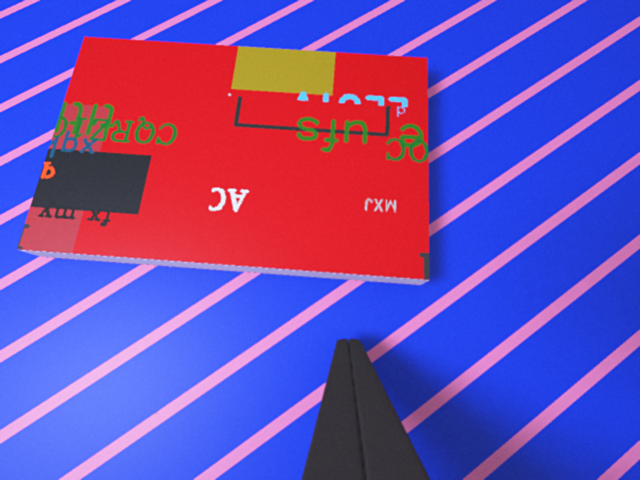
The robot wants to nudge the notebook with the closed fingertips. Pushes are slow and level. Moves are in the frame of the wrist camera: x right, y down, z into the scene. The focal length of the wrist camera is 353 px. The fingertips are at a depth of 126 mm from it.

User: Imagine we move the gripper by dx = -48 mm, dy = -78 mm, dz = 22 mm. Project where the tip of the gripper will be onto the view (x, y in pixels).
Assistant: [228, 143]

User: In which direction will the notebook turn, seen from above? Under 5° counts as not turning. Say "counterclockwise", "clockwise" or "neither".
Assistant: neither

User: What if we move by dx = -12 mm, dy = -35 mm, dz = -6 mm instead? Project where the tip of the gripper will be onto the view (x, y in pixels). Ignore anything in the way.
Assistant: [312, 247]
